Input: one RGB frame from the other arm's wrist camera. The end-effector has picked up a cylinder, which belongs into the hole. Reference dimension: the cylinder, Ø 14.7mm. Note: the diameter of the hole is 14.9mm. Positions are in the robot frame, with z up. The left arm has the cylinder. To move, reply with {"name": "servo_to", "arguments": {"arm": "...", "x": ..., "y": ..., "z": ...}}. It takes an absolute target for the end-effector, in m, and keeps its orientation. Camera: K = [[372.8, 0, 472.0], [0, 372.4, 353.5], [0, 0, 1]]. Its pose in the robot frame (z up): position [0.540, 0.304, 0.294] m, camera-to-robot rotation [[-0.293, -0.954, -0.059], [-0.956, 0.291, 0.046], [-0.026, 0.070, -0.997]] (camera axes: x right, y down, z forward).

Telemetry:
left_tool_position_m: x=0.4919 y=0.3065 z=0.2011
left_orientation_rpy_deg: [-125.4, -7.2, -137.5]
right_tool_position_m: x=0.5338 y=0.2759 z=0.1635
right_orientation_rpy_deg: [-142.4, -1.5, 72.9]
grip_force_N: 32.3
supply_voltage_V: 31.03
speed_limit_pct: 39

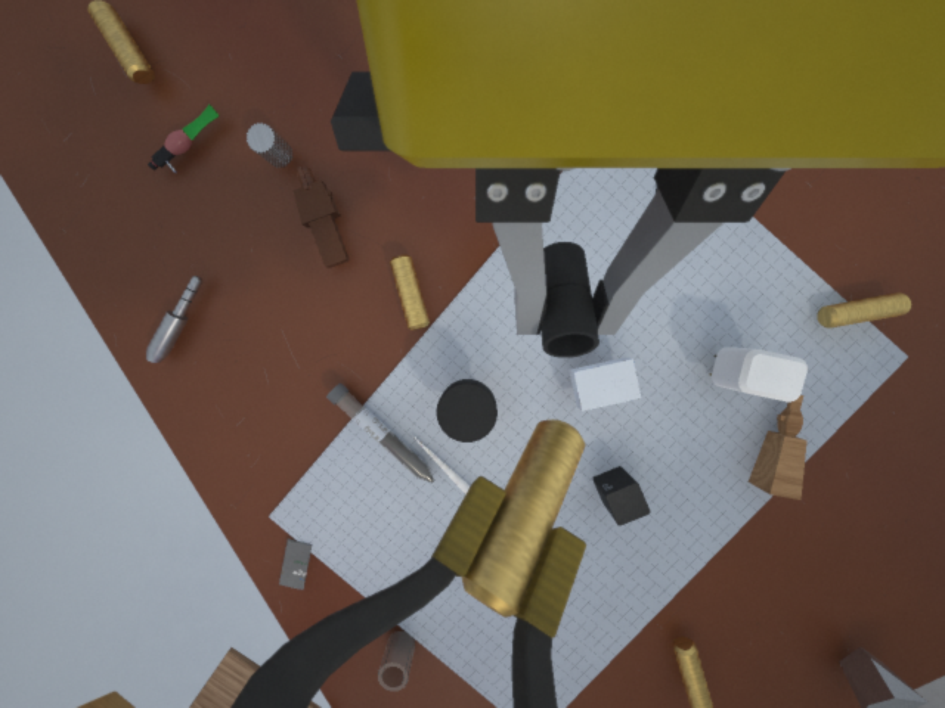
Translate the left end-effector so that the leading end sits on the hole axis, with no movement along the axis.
{"name": "servo_to", "arguments": {"arm": "left", "x": 0.4910, "y": 0.3015, "z": 0.2020}}
